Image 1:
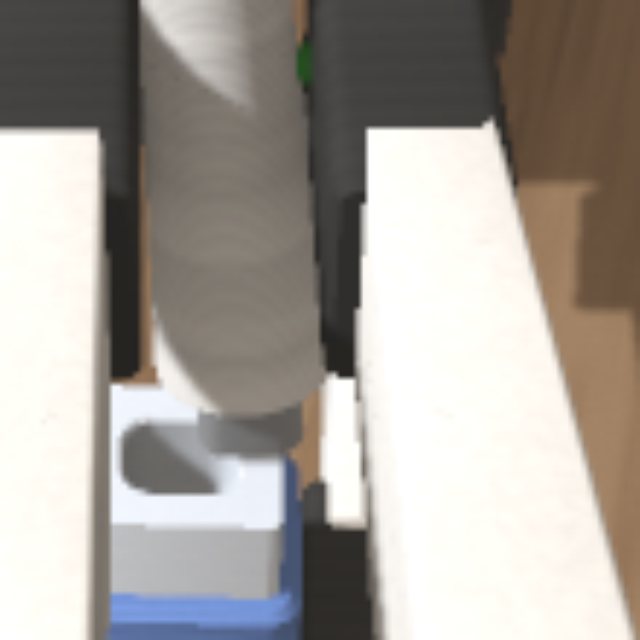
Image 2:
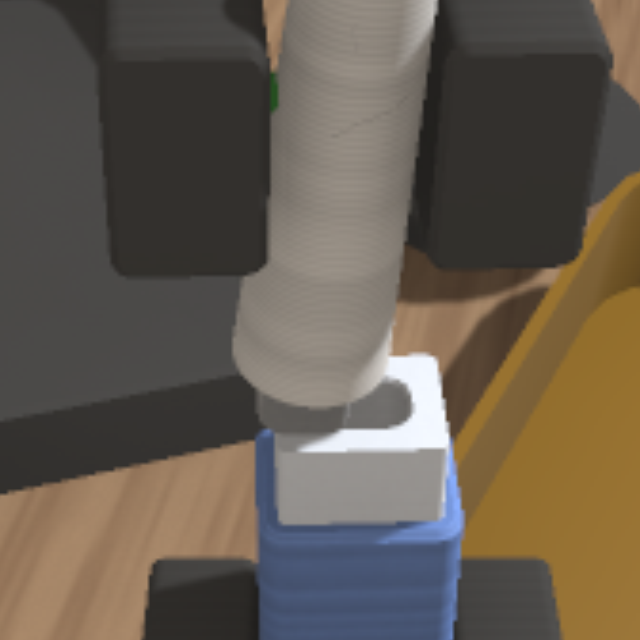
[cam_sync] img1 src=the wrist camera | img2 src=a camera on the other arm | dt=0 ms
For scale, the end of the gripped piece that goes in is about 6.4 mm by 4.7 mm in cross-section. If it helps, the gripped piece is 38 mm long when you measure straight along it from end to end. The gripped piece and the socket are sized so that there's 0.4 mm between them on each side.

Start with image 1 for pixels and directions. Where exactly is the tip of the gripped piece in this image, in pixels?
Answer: (251, 430)
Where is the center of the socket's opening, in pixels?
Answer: (181, 454)
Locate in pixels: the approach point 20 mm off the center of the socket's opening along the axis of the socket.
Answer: (186, 230)
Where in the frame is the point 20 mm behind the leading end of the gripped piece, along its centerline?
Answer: (229, 173)
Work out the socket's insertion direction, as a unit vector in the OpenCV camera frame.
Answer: [0.01, 0.76, 0.65]
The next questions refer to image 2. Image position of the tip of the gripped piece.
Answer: (301, 411)
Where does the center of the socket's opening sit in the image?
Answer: (359, 402)
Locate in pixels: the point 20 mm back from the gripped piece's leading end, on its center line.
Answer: (334, 193)
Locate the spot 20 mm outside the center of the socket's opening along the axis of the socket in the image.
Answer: (366, 161)
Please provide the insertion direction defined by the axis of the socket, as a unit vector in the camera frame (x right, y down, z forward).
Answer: [-0.01, 0.71, 0.71]
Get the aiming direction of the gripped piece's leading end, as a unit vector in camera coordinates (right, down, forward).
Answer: [-0.11, 0.61, 0.79]
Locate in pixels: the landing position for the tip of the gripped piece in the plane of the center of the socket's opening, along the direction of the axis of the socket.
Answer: (301, 417)
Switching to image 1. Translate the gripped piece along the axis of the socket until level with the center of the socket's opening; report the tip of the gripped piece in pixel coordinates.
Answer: (251, 436)
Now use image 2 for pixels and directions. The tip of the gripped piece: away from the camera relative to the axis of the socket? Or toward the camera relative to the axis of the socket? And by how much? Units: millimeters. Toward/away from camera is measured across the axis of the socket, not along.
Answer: 1.8 mm toward
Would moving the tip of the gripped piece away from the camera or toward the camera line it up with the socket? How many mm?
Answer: 1.8 mm away
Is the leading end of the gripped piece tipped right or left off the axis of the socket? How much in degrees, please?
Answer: 6° left
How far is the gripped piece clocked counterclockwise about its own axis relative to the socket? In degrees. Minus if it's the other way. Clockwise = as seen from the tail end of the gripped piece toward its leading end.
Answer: +2
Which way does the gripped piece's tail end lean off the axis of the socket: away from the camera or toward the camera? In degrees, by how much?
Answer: 7° toward
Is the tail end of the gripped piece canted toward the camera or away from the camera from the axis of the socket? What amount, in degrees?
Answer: 7° toward
